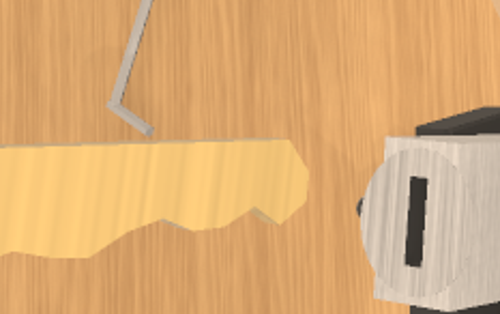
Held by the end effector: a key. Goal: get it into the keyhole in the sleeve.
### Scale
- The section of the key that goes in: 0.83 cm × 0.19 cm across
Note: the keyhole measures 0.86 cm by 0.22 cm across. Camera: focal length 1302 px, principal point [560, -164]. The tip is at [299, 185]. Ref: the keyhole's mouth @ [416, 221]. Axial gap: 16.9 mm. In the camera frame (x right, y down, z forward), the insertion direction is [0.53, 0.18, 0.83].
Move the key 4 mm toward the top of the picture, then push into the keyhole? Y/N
No. That move goes the wrong way. Move the key 4 mm toward the bottom of the picture. Then slide it straight in.
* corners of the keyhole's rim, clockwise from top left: [410, 176], [428, 178], [422, 268], [404, 265]
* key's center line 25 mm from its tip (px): [64, 202]
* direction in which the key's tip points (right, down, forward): [0.53, 0.17, 0.83]
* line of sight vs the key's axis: 43°
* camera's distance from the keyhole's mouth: 13.6 cm
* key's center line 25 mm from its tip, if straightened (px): [63, 200]
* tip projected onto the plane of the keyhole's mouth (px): [416, 178]
